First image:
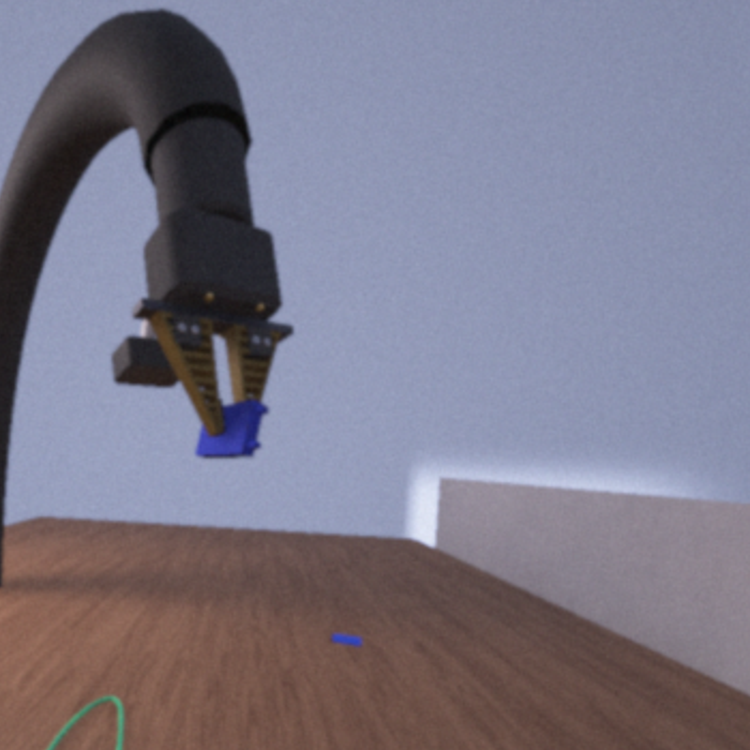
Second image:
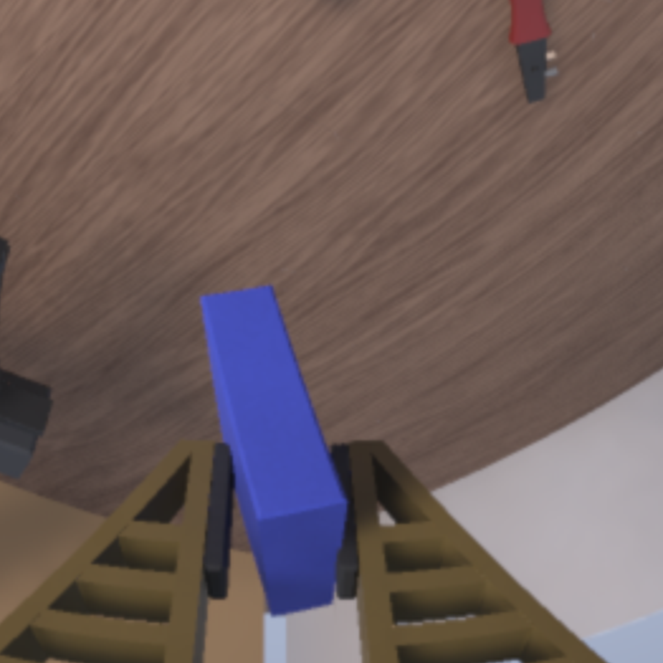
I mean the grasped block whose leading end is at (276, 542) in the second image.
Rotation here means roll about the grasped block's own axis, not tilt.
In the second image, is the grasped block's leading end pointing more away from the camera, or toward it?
away

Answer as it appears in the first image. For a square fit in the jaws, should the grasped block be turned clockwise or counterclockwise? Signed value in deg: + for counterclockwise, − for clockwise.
13.9

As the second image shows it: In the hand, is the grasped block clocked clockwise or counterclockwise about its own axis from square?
counterclockwise

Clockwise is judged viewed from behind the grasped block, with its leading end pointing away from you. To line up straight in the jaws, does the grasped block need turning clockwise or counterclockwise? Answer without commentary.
clockwise
